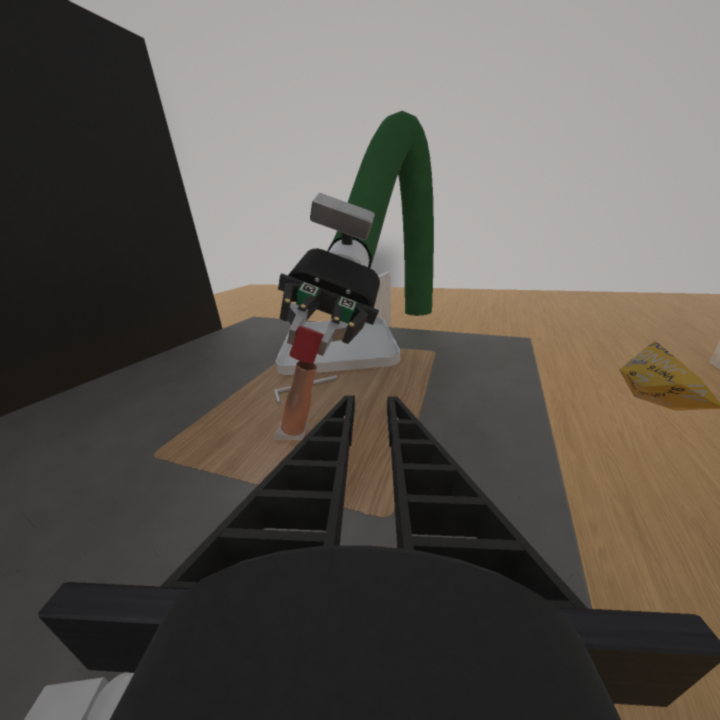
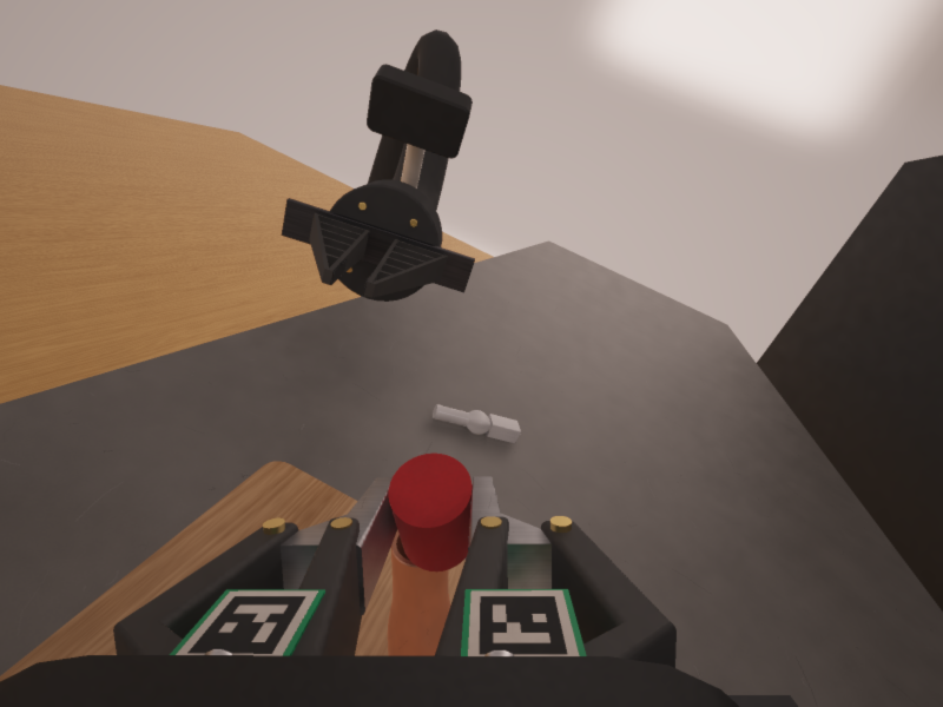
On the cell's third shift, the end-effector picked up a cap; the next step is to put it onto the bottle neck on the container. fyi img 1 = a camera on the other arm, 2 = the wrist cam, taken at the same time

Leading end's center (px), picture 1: (301, 358)
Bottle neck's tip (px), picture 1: (306, 365)
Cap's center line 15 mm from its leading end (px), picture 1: (307, 343)
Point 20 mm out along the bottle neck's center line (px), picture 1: (311, 345)
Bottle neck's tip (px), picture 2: (420, 542)
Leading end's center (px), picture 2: (438, 534)
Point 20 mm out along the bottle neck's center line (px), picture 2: (420, 493)
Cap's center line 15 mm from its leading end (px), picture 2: (434, 510)
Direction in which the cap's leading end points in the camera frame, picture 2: [0.04, 0.74, 0.67]
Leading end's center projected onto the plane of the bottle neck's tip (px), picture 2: (438, 544)
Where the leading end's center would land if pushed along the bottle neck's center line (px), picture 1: (300, 363)
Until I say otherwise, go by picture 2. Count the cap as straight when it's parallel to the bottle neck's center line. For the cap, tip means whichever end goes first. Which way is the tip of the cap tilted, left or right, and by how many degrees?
Right, 6 degrees
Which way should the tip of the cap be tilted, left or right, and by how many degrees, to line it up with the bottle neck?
Left, 6 degrees
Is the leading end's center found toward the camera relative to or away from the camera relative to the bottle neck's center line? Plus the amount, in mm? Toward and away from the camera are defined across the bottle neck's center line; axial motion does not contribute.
1.4 mm toward
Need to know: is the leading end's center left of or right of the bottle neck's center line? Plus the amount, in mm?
5.7 mm right
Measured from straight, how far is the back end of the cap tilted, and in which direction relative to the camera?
17°, toward the camera
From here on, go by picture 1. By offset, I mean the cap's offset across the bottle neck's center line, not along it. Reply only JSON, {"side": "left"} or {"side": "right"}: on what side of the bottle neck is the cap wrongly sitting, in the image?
{"side": "left"}
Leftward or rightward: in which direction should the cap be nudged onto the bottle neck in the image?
Rightward
